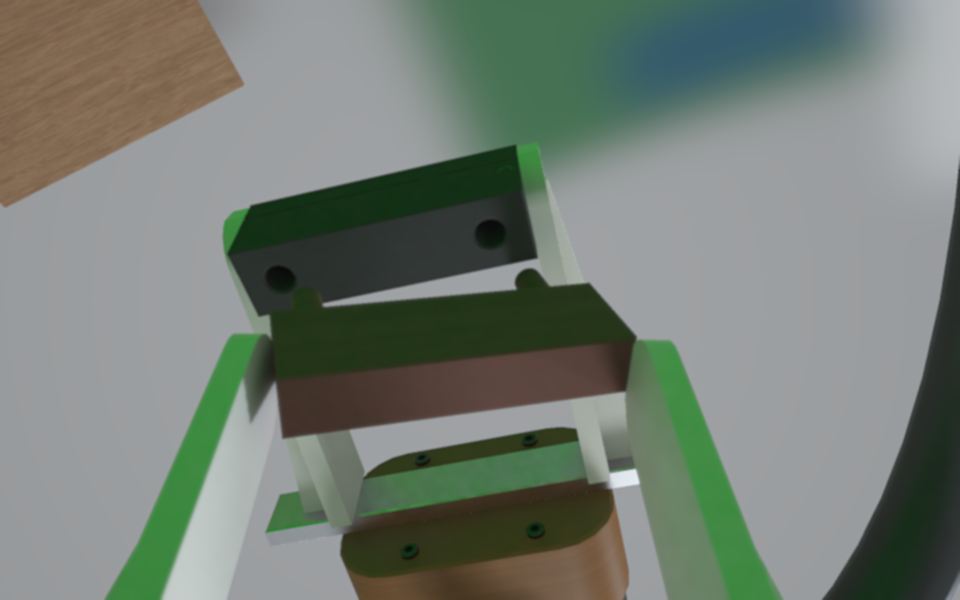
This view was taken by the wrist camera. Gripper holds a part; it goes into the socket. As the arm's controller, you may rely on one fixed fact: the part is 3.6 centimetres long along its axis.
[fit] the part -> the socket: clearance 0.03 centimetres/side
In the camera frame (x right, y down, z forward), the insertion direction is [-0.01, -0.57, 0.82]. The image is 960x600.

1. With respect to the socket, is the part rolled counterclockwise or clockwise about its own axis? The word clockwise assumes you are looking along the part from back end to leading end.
clockwise
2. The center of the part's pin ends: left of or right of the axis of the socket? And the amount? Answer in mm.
8.8 mm right
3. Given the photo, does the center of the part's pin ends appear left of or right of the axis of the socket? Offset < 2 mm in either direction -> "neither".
right
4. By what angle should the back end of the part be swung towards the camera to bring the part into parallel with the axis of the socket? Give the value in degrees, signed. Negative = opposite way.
-7
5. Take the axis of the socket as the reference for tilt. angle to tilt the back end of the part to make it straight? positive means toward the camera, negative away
-7°
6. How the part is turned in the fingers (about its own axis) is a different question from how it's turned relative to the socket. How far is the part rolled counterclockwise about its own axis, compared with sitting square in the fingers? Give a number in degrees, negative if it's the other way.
-2
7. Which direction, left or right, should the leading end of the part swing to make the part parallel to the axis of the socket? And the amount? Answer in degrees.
15° right
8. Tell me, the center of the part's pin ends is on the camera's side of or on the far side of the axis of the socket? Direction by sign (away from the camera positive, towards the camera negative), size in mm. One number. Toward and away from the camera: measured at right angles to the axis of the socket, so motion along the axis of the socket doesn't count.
1.8
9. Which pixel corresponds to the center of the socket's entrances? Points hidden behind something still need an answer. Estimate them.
(383, 257)
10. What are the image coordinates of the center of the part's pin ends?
(420, 288)
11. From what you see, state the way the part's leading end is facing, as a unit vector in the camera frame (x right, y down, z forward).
[-0.29, -0.48, 0.83]
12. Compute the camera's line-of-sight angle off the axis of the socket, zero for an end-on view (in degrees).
32
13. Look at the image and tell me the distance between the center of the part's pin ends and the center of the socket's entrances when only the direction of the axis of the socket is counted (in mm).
7.5
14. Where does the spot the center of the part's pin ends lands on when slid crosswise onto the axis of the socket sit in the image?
(380, 276)
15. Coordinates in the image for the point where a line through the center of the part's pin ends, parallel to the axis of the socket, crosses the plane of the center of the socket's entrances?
(422, 269)
